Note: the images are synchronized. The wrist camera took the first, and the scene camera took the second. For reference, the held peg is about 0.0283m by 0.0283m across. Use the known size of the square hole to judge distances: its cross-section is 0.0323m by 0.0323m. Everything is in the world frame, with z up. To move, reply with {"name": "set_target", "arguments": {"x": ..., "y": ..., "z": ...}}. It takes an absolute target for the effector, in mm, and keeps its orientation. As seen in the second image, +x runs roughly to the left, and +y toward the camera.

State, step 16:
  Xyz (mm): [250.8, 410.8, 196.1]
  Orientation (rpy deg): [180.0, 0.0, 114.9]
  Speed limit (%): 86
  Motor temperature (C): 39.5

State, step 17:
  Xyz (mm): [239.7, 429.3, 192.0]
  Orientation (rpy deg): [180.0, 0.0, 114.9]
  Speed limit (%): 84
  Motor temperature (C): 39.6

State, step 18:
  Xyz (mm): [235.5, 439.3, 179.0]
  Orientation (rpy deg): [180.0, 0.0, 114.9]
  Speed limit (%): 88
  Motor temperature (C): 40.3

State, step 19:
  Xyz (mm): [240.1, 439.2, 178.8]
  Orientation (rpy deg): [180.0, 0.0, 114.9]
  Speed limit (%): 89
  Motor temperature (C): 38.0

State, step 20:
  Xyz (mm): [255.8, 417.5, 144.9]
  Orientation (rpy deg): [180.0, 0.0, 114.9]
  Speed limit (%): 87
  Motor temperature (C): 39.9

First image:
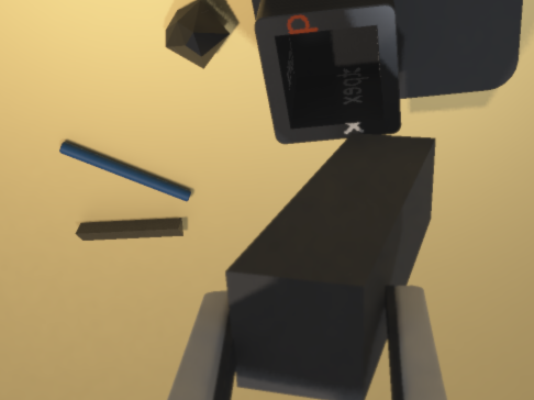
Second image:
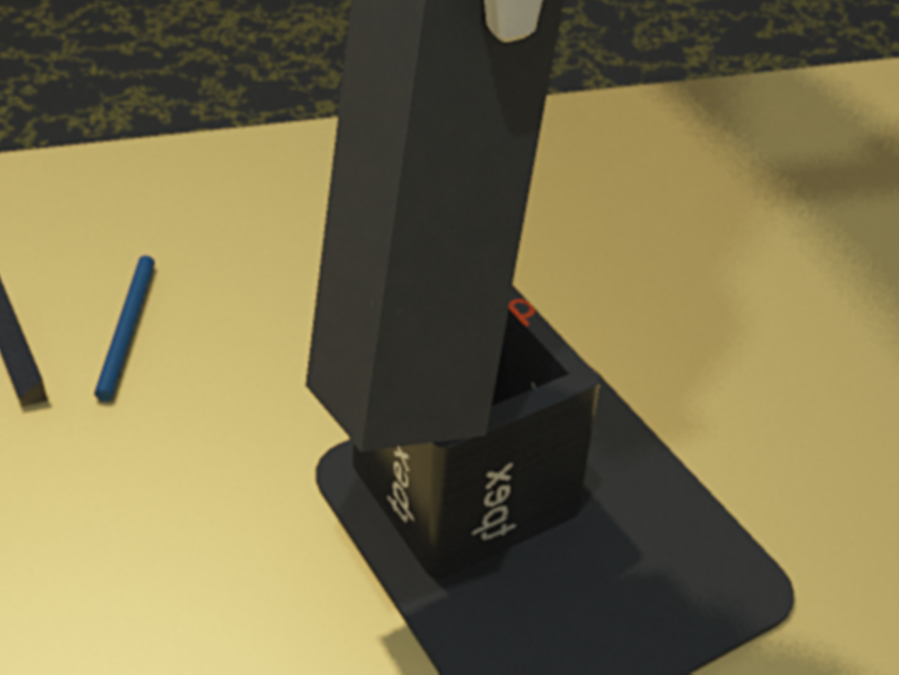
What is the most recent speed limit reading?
87%

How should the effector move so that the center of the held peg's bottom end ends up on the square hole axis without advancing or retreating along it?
{"name": "set_target", "arguments": {"x": 237.2, "y": 387.5, "z": 144.9}}

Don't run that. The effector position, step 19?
[240.1, 439.2, 178.8]
